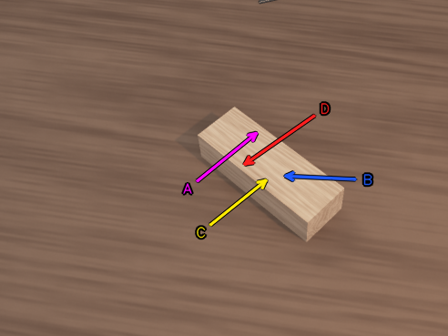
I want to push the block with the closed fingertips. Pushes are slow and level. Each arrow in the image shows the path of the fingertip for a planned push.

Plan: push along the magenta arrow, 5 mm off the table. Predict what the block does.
It slides, and turns clockwise by about 40° (seen from above).
